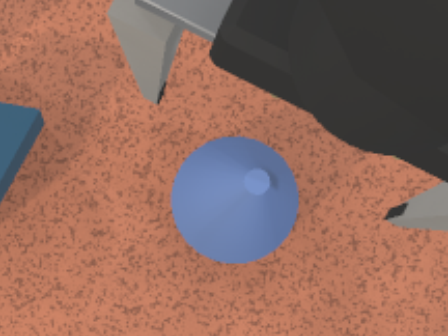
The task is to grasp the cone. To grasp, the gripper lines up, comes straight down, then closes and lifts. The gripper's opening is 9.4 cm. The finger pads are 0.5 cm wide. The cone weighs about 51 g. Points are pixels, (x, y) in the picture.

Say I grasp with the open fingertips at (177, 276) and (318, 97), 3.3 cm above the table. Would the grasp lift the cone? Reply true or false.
true
